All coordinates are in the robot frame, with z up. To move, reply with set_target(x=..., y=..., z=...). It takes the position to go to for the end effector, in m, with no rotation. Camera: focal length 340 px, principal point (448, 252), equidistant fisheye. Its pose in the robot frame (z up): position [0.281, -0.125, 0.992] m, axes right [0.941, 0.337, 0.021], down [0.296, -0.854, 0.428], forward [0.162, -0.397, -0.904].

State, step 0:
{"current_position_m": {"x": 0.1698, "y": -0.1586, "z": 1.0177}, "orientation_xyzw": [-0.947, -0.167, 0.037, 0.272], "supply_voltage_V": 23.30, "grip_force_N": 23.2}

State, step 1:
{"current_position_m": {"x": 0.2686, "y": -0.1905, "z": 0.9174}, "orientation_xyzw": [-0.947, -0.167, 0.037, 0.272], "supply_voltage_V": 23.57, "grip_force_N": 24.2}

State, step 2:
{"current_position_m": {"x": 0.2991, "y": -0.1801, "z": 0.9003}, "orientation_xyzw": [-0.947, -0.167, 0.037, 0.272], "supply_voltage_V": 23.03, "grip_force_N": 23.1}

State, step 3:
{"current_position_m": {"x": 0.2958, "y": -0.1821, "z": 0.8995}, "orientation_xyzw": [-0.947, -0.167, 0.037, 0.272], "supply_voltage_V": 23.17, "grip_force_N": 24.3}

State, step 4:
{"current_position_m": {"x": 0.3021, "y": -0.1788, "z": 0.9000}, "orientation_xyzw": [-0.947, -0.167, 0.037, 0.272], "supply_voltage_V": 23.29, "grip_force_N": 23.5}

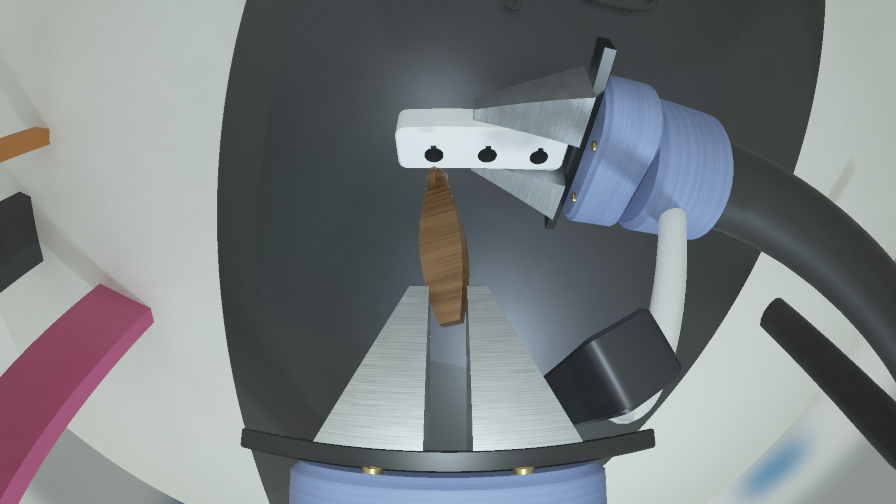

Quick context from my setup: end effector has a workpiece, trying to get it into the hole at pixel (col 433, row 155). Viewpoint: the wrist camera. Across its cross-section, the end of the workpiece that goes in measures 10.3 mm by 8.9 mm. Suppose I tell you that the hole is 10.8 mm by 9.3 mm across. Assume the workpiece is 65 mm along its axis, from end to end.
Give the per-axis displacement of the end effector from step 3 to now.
{"x": 0.0063, "y": 0.0033, "z": 0.0005}

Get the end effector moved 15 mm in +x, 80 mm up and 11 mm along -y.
set_target(x=0.3171, y=-0.1898, z=0.9800)

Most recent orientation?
[-0.947, -0.167, 0.037, 0.272]
